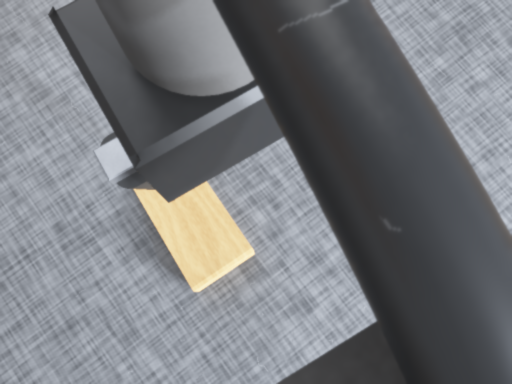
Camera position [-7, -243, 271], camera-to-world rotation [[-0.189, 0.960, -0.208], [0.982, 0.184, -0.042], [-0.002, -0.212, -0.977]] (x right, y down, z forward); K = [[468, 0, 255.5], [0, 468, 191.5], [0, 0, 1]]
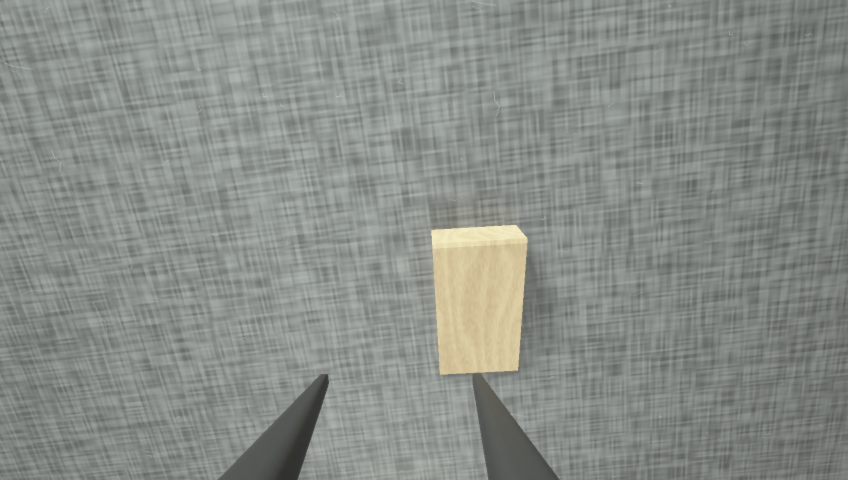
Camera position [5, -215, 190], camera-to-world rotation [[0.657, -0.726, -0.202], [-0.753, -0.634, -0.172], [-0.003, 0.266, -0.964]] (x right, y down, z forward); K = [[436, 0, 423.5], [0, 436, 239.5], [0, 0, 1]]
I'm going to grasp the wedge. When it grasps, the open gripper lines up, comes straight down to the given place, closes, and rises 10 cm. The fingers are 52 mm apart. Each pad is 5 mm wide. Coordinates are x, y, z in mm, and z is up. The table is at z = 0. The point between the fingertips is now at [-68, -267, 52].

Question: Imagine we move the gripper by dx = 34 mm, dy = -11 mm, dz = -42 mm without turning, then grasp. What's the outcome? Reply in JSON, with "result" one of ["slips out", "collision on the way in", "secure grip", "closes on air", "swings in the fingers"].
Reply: {"result": "secure grip"}

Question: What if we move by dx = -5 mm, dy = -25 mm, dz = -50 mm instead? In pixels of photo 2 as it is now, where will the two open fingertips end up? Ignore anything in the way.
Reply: [384, 357] and [492, 356]

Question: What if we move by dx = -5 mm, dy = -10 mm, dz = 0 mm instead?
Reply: [342, 405] and [483, 404]

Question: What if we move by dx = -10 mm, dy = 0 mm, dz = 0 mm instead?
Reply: [311, 397] and [453, 396]

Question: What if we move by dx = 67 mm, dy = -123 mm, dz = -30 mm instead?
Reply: [653, 401] and [770, 400]
